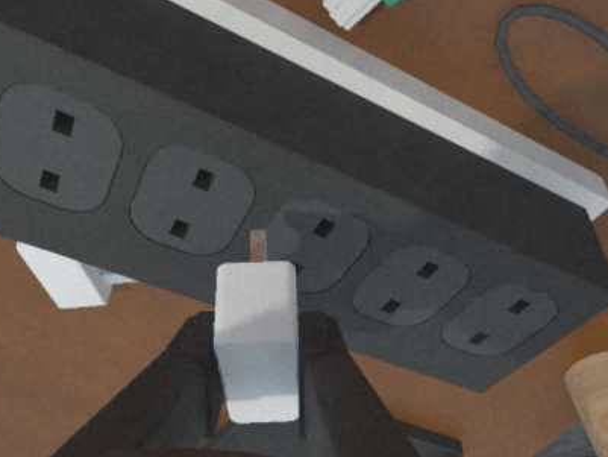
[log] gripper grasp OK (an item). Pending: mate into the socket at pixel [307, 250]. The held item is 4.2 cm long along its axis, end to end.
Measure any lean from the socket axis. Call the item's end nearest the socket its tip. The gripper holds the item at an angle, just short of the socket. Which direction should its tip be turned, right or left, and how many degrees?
Right, 4 degrees
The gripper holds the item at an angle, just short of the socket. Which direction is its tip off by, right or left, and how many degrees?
Left, 4 degrees
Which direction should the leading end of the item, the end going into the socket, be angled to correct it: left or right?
right
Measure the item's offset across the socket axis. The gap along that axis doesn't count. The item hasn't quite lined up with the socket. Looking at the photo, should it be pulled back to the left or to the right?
It should be pulled back to the right.
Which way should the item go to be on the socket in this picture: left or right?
right
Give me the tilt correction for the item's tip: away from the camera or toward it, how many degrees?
Away from the camera, 4°
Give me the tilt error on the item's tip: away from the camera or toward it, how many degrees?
Toward the camera, 4°
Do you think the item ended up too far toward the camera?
Yes
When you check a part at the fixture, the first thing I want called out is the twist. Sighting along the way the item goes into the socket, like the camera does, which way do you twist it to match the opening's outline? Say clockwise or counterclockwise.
clockwise
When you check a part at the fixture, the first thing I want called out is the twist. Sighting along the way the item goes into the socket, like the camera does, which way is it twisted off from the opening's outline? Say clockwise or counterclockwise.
counterclockwise
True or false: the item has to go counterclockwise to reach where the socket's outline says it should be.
False.
